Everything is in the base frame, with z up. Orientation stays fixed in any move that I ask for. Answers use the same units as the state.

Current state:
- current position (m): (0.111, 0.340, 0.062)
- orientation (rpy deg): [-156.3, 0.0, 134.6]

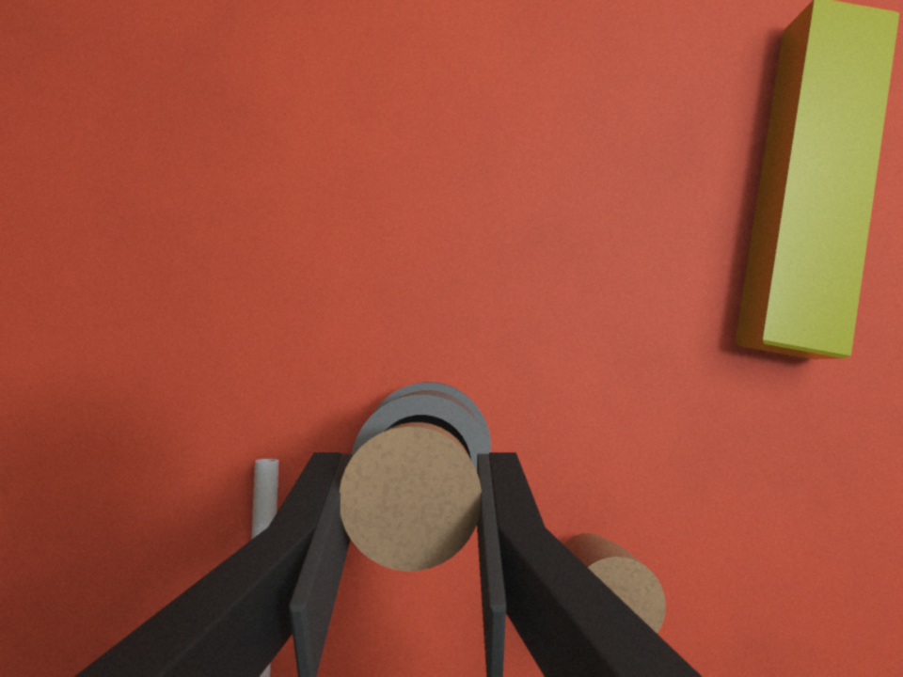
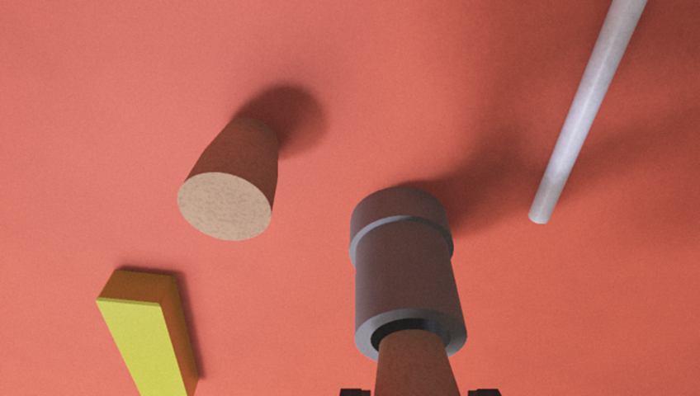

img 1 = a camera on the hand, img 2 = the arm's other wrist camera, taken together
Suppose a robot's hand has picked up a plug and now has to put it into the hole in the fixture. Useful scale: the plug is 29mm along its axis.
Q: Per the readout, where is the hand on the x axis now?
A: 0.111
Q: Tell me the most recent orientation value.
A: [-156.3, 0.0, 134.6]
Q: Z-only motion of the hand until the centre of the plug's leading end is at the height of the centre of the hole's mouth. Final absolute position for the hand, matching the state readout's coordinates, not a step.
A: (0.111, 0.340, 0.060)
